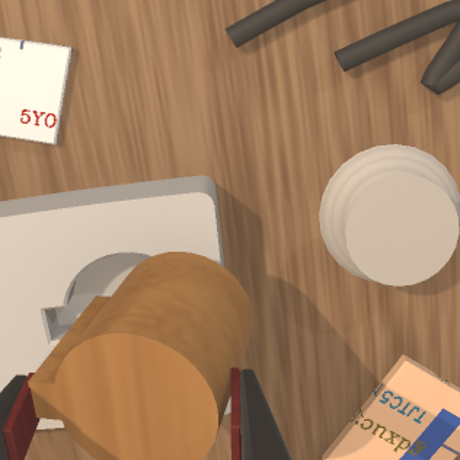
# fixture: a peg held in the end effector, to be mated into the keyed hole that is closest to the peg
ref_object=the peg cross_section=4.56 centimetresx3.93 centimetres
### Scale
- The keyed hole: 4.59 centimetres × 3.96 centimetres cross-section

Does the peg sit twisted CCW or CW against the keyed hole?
It sits twisted 4° CW.
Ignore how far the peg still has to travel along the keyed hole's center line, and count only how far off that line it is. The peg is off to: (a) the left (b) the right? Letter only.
b
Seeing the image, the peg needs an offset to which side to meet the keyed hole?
The left
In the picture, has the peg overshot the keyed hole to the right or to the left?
It has overshot to the right.
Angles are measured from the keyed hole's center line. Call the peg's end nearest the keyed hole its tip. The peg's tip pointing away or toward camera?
toward
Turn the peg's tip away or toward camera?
away
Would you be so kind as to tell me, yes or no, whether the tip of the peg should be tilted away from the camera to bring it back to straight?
Yes
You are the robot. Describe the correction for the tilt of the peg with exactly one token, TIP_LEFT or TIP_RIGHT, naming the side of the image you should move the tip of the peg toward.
TIP_LEFT
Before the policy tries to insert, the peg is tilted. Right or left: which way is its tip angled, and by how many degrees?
Right, 10 degrees
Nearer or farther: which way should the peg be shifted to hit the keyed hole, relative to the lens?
Farther
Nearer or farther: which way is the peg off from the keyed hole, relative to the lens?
Nearer
